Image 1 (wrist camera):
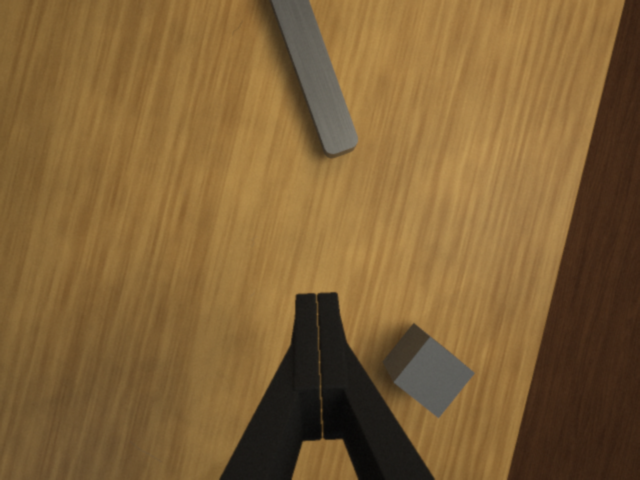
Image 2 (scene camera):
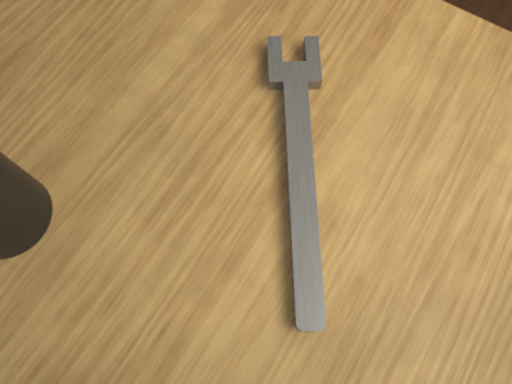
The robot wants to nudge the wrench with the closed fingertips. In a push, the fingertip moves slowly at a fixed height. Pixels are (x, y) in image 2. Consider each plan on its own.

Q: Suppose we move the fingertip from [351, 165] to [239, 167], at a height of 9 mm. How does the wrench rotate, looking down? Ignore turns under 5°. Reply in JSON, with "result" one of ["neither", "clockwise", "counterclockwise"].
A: {"result": "clockwise"}

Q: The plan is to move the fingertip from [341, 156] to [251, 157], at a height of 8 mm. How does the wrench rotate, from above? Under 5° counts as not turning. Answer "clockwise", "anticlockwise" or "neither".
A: clockwise
